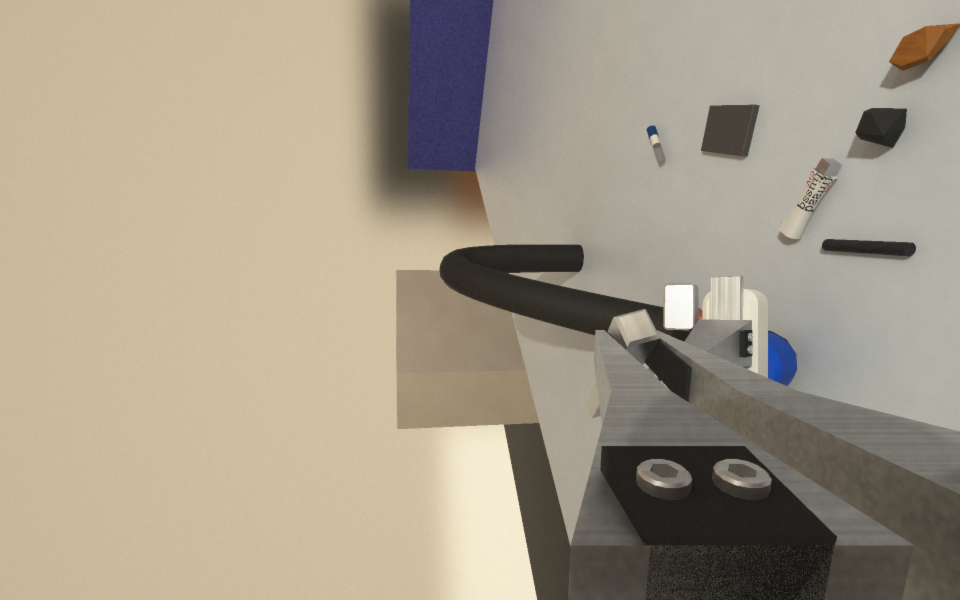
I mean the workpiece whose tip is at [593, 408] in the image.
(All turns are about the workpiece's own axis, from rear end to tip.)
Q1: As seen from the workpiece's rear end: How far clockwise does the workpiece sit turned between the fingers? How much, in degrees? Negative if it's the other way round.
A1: -15

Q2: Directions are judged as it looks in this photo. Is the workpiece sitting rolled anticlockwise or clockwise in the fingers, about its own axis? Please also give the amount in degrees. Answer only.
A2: anticlockwise, 15°

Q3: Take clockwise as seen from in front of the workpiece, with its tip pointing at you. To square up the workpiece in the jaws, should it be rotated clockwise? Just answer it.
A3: no
